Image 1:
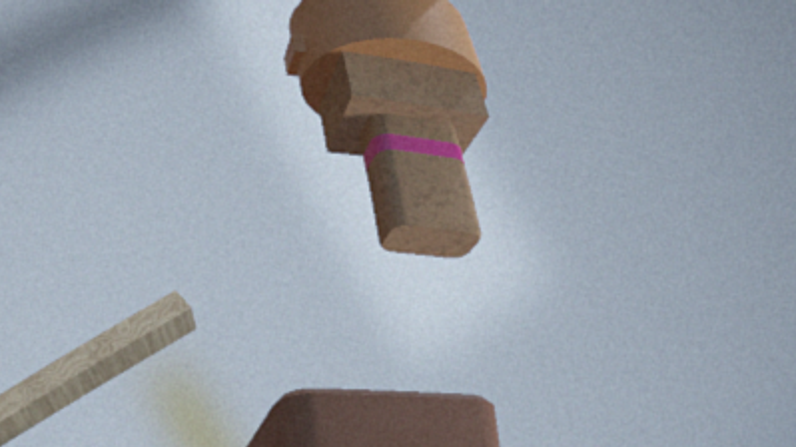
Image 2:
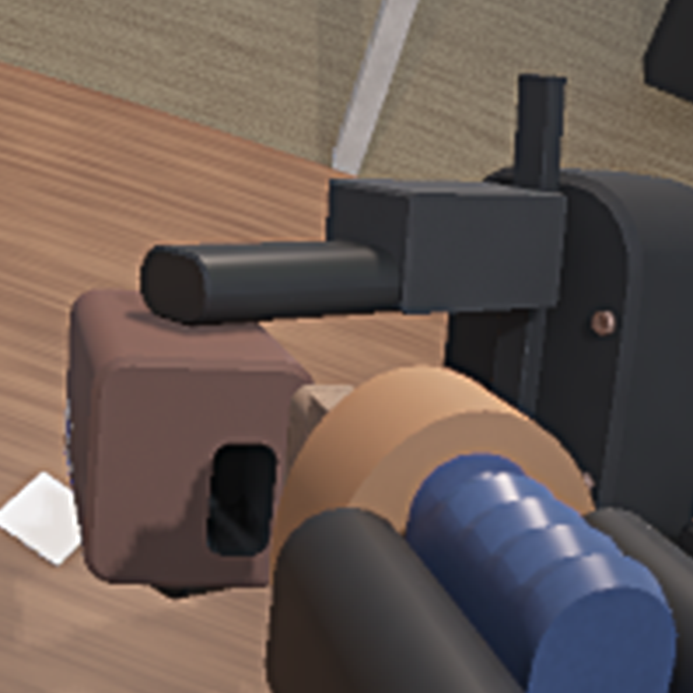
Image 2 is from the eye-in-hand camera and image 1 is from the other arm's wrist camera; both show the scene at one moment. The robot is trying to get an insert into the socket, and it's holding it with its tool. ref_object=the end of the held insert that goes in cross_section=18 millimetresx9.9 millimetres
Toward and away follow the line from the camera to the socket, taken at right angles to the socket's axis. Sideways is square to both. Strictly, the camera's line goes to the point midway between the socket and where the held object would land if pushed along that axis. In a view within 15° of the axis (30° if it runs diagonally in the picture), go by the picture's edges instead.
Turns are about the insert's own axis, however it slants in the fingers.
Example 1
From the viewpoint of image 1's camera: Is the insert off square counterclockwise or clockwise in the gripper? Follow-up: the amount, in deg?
0°
